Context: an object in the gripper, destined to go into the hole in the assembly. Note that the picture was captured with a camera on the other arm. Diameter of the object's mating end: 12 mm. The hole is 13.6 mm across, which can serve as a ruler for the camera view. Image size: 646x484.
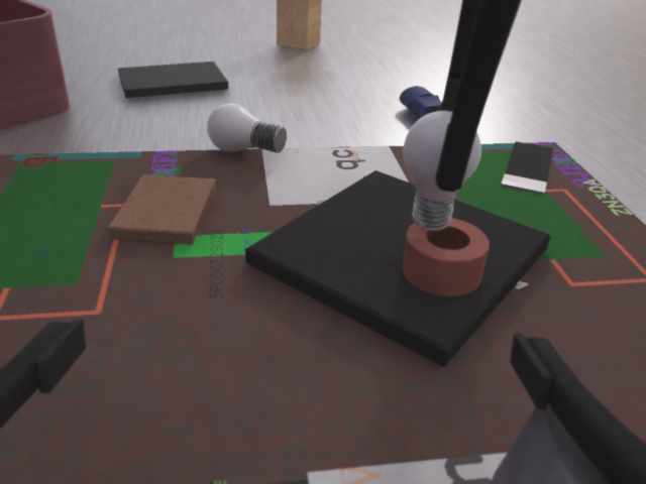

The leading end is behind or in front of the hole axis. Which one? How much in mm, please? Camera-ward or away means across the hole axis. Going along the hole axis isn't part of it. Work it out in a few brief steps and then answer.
Leading end at x=431, y=218, hole at x=447, y=237
Gap along the axis ≈ 4.0 mm
Pushed straight in, it lands at x=429, y=229
Its miss has a component of 4.7 px away from the viewer
Scale that way ≈ 1.69 px/mm
Offset = 4.7 / 1.69 = 2.8 mm
Final answer: Behind, 2.8 mm
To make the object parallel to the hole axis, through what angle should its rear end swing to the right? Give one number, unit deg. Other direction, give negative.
0
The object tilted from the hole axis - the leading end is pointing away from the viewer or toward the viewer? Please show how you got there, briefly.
If it were straight, the object would be seen about 60° from end-on
It's seen about 50° from end-on
Its rear end leans 60 - 50 = 10° toward the viewer, so its leading end points away from the viewer
Final answer: Away
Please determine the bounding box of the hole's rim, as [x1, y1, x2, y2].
[425, 225, 470, 249]
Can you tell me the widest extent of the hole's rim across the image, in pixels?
45 px
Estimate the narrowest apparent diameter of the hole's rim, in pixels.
23 px
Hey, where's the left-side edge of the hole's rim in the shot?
x=425, y=233
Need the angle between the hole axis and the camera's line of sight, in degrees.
58°
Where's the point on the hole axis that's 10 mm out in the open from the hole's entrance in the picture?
x=453, y=209
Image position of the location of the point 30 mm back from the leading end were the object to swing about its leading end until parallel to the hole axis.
x=446, y=128
